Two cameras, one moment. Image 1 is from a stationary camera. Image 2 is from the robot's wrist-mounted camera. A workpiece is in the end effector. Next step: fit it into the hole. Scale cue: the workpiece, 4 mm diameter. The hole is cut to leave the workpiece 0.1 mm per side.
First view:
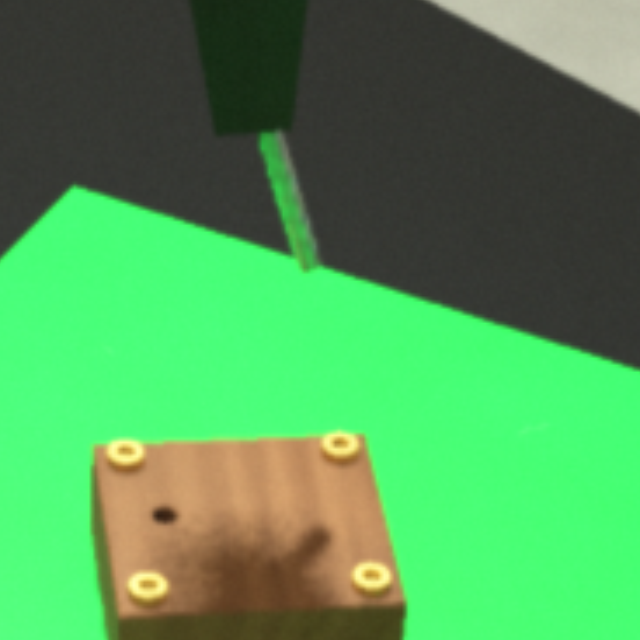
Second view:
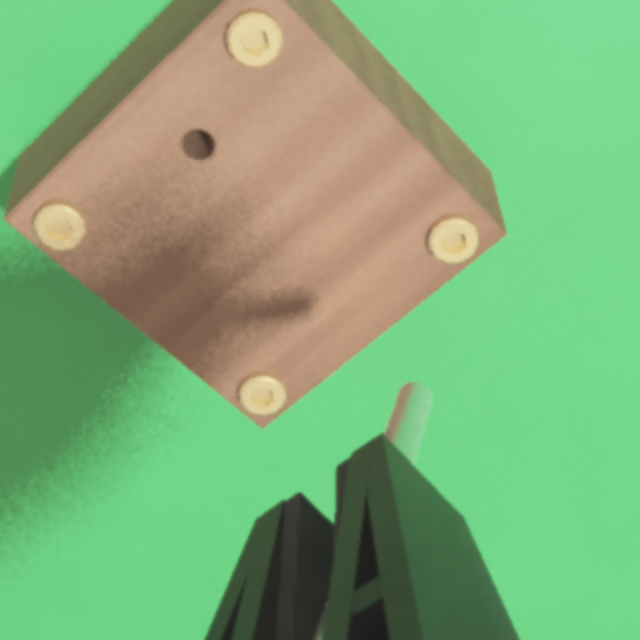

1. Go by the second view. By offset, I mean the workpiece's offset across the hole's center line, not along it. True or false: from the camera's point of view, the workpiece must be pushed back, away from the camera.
False
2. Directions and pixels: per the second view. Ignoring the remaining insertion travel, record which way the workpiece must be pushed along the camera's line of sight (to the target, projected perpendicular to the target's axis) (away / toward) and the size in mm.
Toward, 11 mm
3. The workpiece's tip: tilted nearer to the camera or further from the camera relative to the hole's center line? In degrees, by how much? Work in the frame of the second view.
Further, 13°
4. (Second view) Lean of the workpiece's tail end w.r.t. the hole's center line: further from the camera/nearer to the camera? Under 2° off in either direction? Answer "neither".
Nearer
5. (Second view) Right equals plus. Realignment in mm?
-25 mm
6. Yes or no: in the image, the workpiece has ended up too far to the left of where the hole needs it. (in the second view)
No
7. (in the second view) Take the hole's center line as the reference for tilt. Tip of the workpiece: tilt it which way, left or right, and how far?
12° to the left
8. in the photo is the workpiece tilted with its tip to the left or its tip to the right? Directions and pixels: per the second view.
right
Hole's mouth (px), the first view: x=164, y=514
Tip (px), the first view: x=310, y=267
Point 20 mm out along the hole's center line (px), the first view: x=168, y=421
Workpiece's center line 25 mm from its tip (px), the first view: x=273, y=146
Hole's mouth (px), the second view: x=198, y=146
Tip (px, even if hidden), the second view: x=415, y=396
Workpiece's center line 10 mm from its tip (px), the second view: x=404, y=431
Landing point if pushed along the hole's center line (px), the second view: x=389, y=214
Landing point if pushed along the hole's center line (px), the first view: x=296, y=468
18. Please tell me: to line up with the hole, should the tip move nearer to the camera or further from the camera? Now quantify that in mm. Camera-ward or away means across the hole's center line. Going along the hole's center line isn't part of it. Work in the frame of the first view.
Nearer, 15 mm
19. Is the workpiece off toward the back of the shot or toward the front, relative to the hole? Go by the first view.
Toward the back
